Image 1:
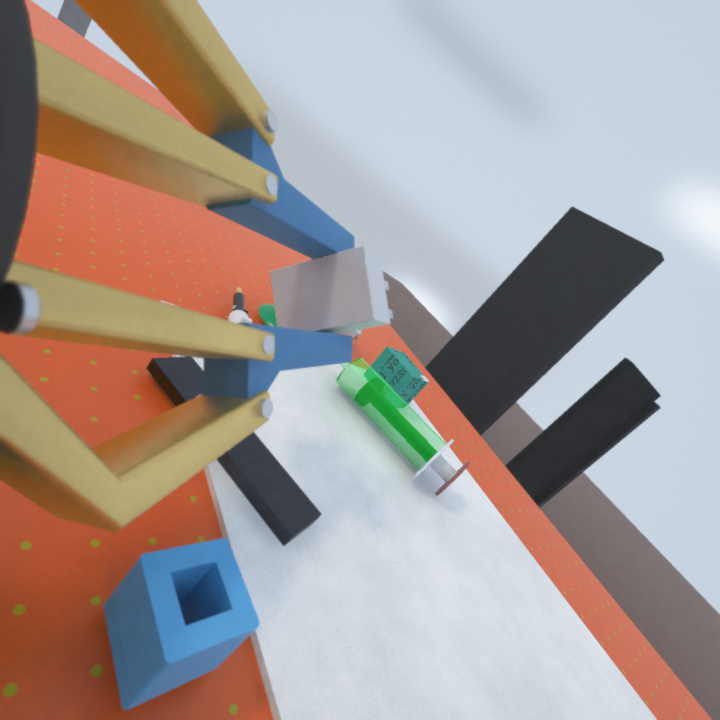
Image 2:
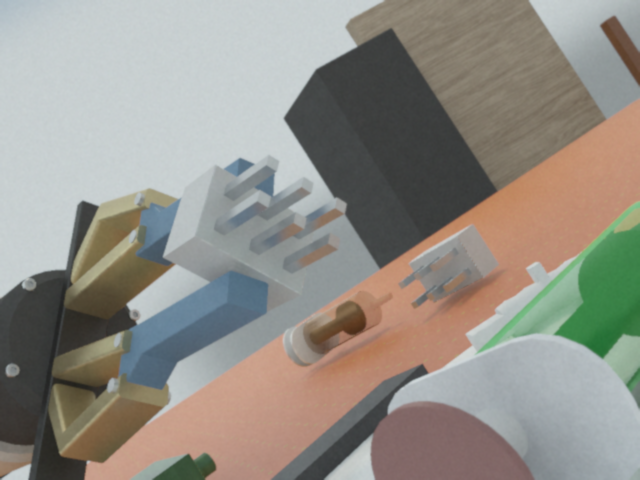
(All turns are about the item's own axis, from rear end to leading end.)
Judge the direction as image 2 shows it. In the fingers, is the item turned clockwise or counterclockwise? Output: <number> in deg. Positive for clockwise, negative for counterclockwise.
10
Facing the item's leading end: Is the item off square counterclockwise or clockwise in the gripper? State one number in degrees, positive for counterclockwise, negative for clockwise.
-10
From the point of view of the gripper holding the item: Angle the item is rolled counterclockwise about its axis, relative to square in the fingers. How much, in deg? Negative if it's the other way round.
10
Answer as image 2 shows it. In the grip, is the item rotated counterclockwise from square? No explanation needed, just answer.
No
